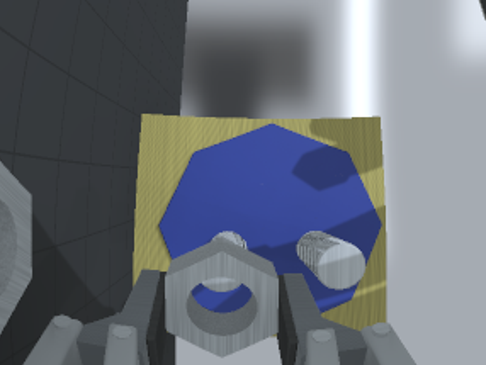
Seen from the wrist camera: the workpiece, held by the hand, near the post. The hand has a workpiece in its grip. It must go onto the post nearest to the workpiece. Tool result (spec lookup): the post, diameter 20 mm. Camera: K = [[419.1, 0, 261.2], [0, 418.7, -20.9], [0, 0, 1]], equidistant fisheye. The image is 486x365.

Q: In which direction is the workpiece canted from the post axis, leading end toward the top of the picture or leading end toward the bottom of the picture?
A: Up

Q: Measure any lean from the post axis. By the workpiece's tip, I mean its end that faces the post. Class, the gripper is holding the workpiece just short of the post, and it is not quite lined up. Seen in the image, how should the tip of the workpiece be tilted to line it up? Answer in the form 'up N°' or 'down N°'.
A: down 10°

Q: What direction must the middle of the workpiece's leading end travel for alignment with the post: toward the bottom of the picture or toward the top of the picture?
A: Up

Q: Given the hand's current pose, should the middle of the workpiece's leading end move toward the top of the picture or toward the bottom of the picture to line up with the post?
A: Up

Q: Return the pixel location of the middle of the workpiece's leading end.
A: (221, 287)

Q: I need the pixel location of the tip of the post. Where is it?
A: (220, 269)

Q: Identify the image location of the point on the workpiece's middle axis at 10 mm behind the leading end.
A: (221, 298)

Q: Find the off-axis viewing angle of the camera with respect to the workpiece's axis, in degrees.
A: 22°

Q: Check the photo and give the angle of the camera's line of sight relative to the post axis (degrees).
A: 11°

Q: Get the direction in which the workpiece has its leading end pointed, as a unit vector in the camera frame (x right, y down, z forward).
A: [-0.09, 0.34, 0.94]

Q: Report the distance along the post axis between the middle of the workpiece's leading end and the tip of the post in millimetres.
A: Can't tell exactly from nearly end-on: probably 11 to 29 mm. A look from the side would settle it.

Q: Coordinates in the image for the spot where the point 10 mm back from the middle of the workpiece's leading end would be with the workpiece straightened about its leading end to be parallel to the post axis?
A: (219, 293)

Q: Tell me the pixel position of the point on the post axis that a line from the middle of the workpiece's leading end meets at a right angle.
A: (216, 281)

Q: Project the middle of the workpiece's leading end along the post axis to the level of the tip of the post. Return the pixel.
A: (225, 274)
